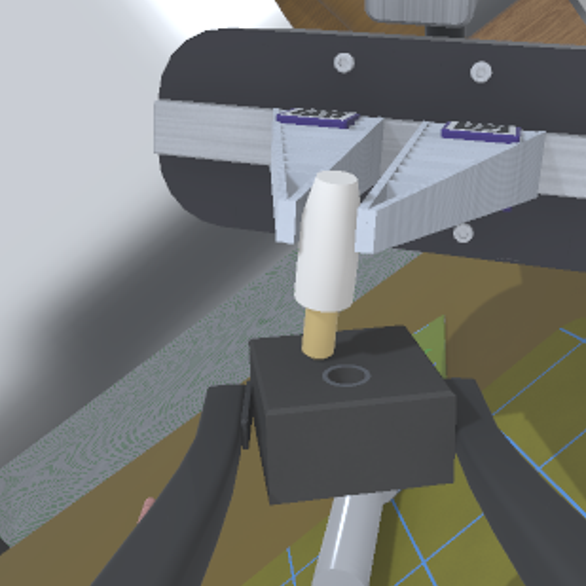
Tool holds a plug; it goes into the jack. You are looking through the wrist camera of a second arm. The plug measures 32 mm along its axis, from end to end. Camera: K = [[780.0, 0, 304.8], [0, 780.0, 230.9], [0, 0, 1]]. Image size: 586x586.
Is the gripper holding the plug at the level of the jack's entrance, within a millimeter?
yes
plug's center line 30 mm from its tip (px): [335, 190]
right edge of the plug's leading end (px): [328, 354]
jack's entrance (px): [346, 375]
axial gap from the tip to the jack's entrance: 0.5 mm
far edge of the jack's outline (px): [345, 367]
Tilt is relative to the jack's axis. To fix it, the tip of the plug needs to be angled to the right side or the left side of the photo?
It needs to be angled to the right side.
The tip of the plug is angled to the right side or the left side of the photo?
It is angled to the left side.
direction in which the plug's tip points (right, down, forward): [-0.09, 0.91, 0.40]
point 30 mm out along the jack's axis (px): [343, 194]
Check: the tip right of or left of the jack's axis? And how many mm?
left, 4.7 mm
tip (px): [317, 353]
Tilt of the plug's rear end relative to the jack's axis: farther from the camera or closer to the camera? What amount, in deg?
closer, 8 degrees
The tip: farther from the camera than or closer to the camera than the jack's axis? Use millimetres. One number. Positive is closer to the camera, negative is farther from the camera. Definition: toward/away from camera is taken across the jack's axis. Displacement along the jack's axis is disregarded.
-7.5
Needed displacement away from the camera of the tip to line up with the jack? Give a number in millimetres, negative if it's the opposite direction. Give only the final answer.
-7.5
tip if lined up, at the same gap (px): [346, 372]
